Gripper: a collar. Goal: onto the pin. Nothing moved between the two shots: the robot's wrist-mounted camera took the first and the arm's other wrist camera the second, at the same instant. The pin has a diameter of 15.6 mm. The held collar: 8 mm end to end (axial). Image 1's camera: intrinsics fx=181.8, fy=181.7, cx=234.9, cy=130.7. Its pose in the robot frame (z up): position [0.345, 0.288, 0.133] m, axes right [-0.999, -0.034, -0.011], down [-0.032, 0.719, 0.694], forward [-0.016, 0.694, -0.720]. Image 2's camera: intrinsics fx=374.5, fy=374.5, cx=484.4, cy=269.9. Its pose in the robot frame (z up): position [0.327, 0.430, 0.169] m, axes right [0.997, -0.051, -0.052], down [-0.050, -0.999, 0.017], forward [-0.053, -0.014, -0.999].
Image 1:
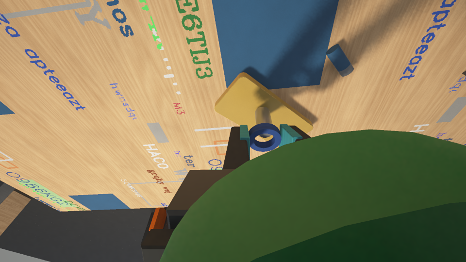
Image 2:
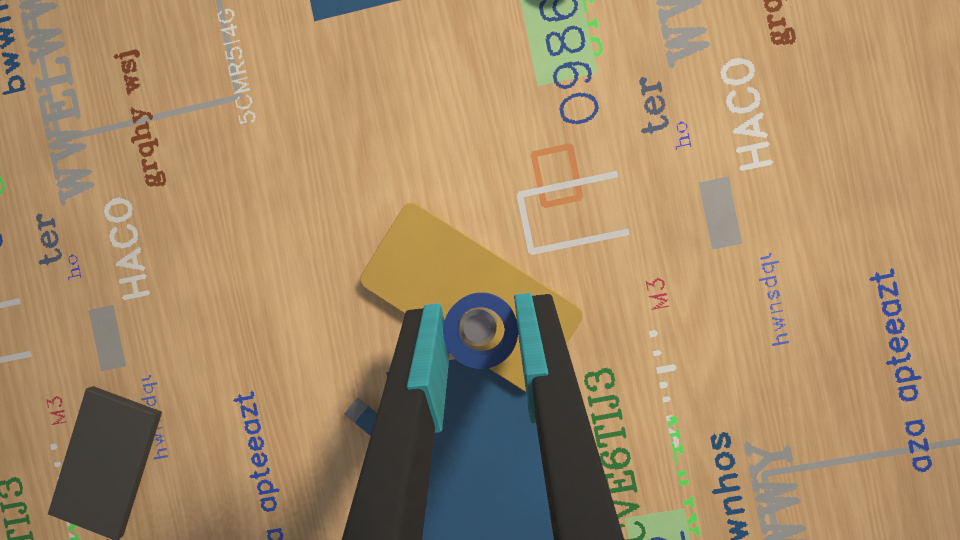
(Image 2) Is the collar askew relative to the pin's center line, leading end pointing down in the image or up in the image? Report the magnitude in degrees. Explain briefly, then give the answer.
Leading end at [481, 327]
10 mm back along its center line: [480, 332]
If it were straight, that would be at [480, 332]
The difference has a component of 0.0 px up in the image
At about 2.6 px/mm, that's 0.0 / 2.6 = 0.0 mm
Its back end leans asin(0.0 / 10) = 0° that way
So: 0°
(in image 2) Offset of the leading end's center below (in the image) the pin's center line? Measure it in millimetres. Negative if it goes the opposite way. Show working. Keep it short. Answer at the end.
Leading end at [481, 327], pin at [477, 328]
Gap along the axis ≈ 1.4 mm
Pushed straight on, it lands at [481, 327]
Its miss has a component of 1.2 px up in the image
Scale that way ≈ 2.41 px/mm
Offset = 1.2 / 2.41 = 0.5 mm
So: -0.5
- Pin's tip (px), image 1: [265, 133]
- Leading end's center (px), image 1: [263, 134]
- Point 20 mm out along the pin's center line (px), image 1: [268, 150]
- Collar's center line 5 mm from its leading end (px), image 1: [264, 138]
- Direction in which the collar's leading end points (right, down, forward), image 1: [0.01, -0.69, 0.72]
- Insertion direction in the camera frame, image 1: [0.01, -0.69, 0.72]
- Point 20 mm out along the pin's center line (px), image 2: [473, 338]
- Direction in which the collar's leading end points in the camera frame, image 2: [0.05, -0.02, 1.00]
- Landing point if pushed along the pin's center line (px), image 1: [263, 133]
